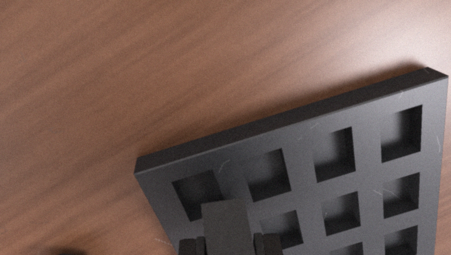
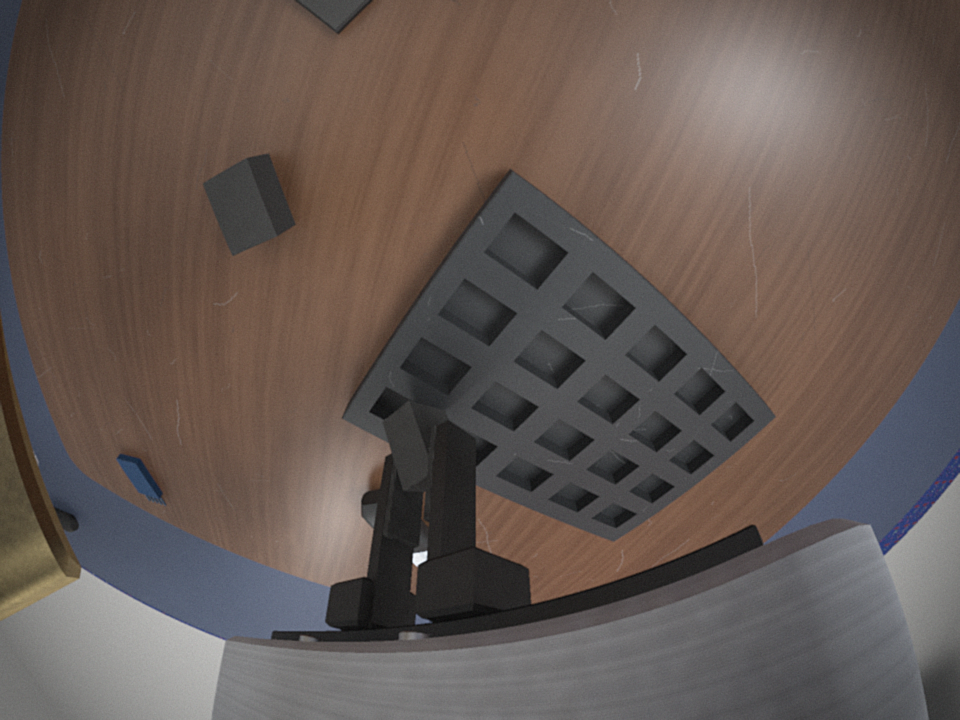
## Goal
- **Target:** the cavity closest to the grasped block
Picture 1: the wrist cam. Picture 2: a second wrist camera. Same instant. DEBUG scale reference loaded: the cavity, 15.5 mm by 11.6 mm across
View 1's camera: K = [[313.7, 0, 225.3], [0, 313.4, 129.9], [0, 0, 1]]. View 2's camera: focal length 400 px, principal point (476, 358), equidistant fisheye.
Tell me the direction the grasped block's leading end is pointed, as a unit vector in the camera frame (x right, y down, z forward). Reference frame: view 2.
[-0.36, -0.77, 0.53]
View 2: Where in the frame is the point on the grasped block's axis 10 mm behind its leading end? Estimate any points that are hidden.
(425, 447)
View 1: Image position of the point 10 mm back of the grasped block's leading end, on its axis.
(227, 246)
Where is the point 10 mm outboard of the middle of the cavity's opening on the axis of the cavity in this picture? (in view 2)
(394, 436)
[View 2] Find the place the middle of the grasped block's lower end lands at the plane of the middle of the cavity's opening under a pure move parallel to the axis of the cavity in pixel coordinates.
(416, 406)
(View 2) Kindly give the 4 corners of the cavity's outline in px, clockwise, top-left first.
(386, 386), (433, 412), (413, 435), (368, 411)
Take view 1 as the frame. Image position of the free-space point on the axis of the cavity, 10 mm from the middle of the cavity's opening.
(203, 223)
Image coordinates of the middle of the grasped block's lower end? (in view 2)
(414, 415)
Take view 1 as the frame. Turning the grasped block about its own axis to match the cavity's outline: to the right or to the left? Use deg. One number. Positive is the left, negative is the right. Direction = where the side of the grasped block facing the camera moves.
13
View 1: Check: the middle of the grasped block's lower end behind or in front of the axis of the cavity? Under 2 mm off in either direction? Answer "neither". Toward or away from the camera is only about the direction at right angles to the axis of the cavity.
neither
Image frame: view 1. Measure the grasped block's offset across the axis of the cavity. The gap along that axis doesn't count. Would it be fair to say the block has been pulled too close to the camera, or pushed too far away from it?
pushed
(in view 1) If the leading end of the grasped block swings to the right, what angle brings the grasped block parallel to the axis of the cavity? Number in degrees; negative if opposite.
1
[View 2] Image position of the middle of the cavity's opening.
(400, 412)
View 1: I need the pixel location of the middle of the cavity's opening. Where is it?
(200, 196)
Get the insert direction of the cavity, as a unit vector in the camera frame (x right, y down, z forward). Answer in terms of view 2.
[0.02, -0.54, 0.84]
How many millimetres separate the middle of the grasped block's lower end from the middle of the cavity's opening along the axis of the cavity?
4.1 mm
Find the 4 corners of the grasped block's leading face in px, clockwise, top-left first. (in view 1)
(200, 203), (243, 196), (239, 212), (202, 218)
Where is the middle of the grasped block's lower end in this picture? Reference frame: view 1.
(221, 208)
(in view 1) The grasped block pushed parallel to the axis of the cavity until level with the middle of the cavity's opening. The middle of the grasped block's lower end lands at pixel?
(219, 198)
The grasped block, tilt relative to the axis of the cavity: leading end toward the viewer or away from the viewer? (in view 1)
Toward
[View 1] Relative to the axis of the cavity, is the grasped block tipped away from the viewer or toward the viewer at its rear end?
Away
